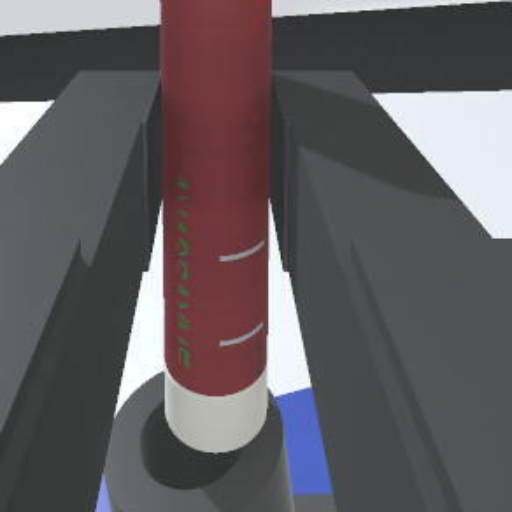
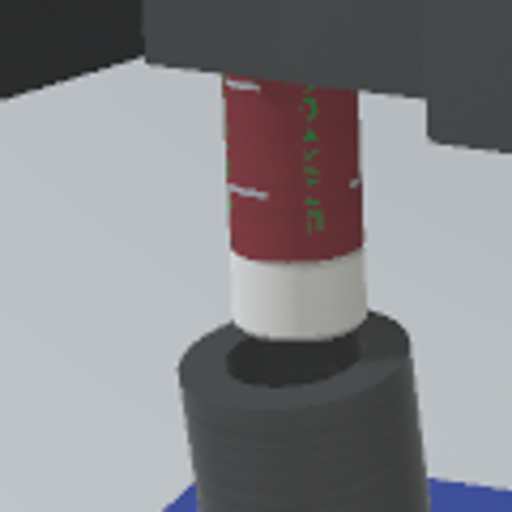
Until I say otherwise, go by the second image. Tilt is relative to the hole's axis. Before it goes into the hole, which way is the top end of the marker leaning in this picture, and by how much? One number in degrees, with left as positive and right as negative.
-5°
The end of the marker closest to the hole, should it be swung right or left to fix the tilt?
It should be swung right.
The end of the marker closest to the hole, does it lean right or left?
It leans left.
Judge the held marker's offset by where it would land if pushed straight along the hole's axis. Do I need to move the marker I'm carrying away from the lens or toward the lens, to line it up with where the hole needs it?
I need to move it toward the lens.
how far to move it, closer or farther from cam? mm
closer, 4.3 mm
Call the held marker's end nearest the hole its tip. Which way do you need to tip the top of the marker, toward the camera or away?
toward
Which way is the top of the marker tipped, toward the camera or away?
away
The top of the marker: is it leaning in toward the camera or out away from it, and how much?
Out away from the camera, 6 degrees
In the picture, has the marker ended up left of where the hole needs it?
No
